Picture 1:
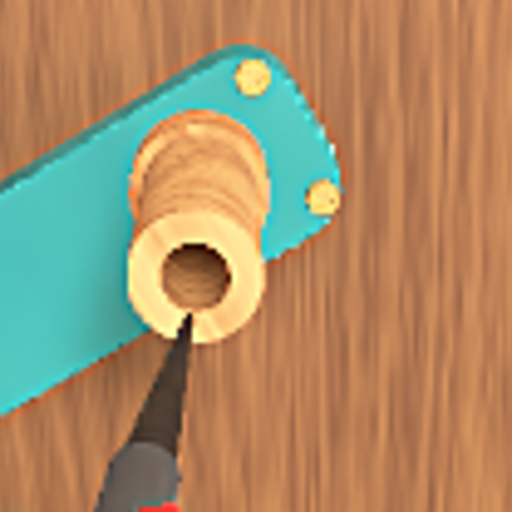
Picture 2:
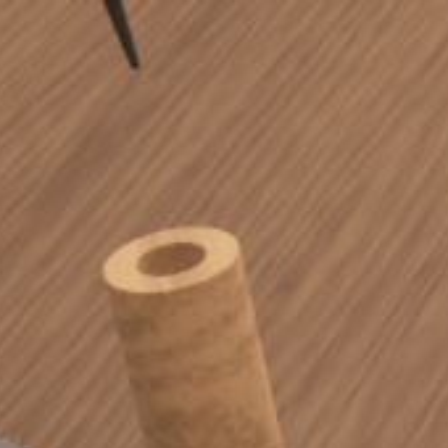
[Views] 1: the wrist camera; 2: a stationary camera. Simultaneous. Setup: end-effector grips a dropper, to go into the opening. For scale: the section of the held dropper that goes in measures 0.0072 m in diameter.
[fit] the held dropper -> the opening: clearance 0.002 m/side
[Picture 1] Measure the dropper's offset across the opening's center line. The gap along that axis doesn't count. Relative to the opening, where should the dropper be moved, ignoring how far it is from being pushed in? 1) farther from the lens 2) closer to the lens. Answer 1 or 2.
1

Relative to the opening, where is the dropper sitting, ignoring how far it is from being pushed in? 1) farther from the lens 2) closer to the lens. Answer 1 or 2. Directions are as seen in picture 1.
2

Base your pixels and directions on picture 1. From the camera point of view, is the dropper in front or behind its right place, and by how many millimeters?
In front, 3.4 mm

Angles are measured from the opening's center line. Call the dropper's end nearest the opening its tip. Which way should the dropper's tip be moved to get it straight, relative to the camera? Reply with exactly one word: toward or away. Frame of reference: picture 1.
away

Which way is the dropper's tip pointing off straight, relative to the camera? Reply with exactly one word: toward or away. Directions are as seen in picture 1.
toward

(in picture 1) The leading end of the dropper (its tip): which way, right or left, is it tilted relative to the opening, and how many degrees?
Right, 5°

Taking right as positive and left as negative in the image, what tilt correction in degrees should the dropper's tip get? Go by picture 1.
-5°
